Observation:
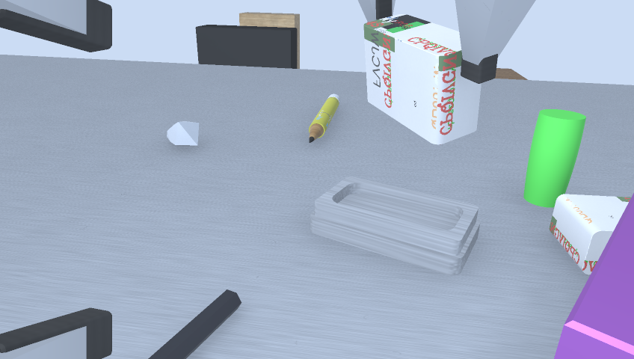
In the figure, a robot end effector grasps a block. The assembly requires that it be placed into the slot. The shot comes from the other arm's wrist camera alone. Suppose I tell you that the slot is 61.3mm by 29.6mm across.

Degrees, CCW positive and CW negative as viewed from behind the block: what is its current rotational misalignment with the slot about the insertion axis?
-35°
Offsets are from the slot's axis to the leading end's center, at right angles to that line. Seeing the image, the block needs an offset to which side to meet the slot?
The left
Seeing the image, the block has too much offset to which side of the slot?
The right
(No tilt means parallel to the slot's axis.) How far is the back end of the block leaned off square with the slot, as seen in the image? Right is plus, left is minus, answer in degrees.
-5°
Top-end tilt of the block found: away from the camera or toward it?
The top end is tilted 13° toward the camera.
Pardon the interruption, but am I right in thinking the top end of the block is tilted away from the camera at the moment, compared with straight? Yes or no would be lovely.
No
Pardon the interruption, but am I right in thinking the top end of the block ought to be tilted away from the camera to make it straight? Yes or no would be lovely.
Yes
